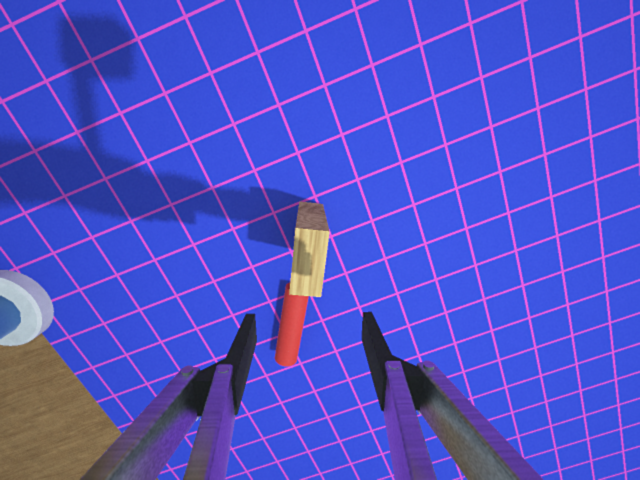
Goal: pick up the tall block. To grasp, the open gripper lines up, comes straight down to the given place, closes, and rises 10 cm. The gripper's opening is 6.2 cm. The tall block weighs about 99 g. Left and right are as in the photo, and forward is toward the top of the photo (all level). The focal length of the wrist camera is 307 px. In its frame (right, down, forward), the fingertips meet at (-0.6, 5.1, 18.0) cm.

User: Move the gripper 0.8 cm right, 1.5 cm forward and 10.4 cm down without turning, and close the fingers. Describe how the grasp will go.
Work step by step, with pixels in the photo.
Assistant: Open fingertips: (283, 245) and (352, 244)
Their height above the table: 7.7 cm
Way in: clear.
The fingers overlap it by 3.2 cm from their tips.
Width at the pads: 3.0 cm
Once gripped, the pads press on it head-on.
Weight: about 99 g
Center of mass: (308, 242), 0.5 cm horizontally from the middle of where it's gripped
The pads can hold that.
Answer: It's held firmly, and lifts cleanly.
